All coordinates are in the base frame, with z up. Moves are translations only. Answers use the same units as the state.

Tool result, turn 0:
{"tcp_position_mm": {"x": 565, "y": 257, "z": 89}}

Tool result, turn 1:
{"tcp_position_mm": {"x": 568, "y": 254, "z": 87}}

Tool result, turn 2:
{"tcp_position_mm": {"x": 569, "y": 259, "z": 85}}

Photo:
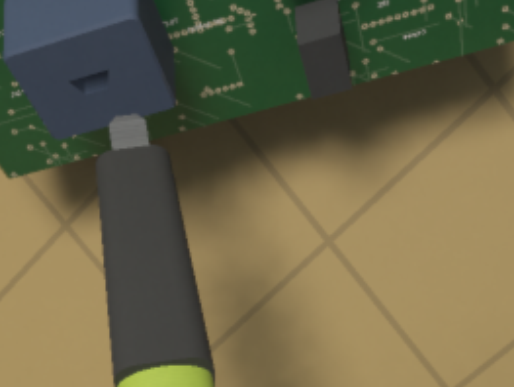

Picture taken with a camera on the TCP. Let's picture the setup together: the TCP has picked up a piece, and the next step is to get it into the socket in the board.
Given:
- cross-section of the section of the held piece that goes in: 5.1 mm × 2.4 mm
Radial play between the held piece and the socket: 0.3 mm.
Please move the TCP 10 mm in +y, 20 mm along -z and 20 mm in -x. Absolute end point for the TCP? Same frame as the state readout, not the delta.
{"x": 549, "y": 269, "z": 65}
